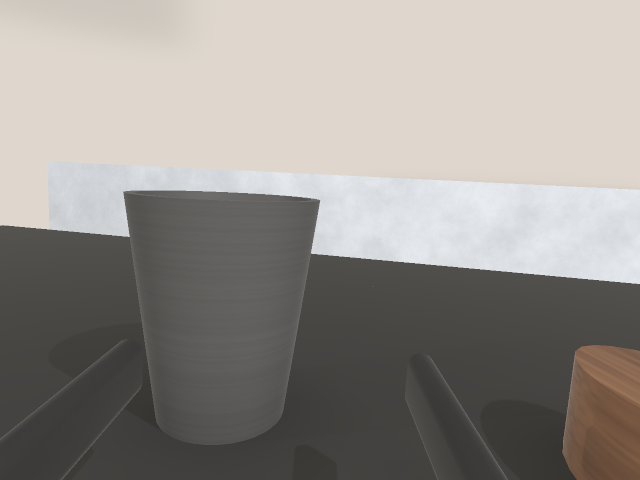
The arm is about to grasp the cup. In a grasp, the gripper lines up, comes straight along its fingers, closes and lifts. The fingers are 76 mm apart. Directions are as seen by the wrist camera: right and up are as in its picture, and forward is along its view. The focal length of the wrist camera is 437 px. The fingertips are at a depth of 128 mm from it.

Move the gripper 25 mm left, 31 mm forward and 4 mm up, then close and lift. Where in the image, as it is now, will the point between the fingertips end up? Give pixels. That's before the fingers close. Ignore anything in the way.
(213, 333)

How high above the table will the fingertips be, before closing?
42 mm

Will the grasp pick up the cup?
No
